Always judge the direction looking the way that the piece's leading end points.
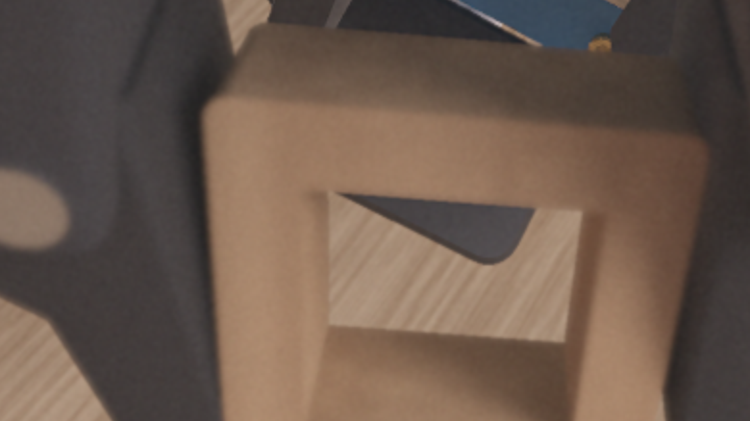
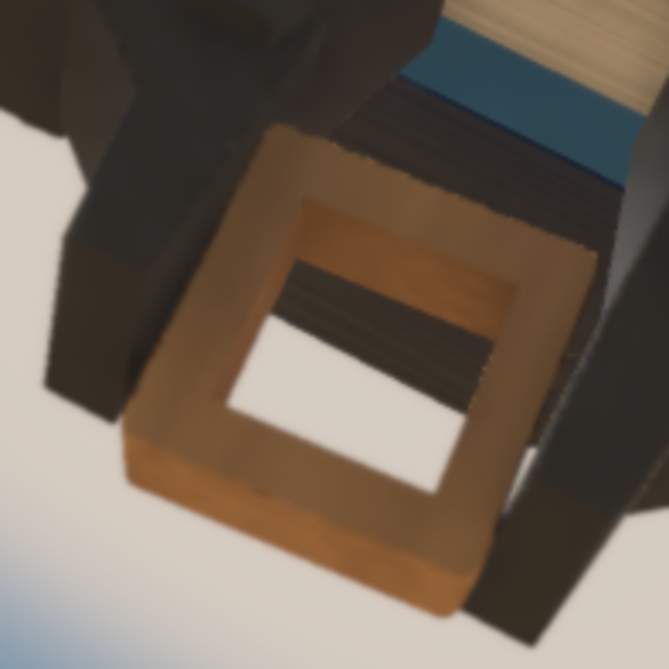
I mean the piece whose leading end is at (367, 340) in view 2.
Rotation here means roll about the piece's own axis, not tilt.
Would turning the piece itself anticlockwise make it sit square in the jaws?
yes
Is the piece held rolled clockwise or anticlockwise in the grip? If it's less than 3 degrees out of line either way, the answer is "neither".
clockwise
